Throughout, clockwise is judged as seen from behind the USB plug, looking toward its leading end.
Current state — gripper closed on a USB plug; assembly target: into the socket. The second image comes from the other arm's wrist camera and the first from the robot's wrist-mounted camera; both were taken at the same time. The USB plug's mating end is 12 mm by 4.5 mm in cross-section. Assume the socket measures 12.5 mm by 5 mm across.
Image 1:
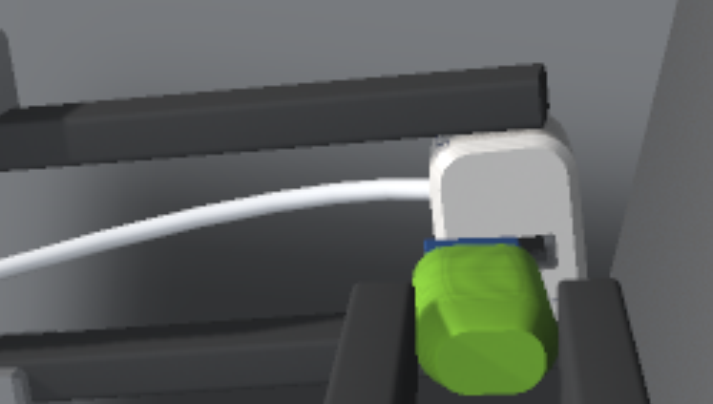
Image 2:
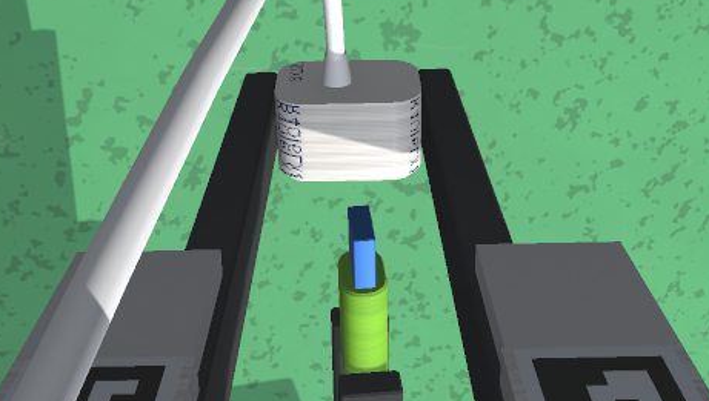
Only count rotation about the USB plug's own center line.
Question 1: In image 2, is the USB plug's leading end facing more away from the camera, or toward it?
Toward
